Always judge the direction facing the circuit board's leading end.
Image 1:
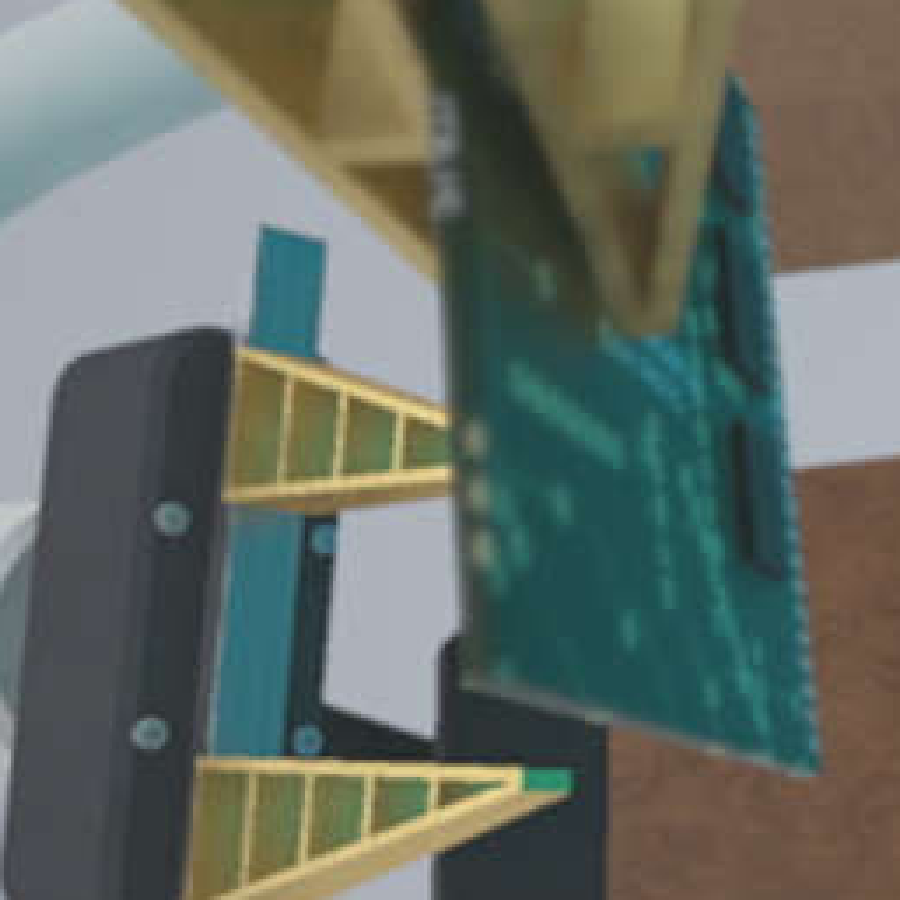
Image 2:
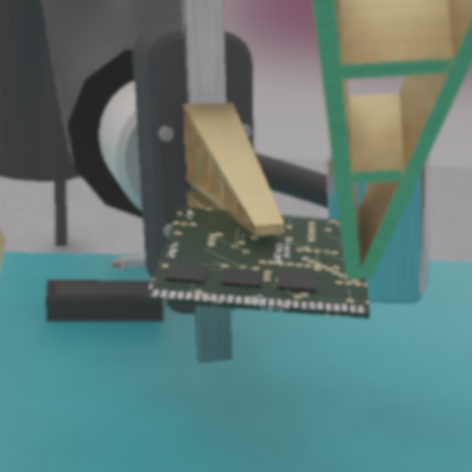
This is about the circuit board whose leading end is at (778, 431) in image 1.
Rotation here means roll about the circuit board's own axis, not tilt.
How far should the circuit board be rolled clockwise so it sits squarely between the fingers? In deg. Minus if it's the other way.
-4.2
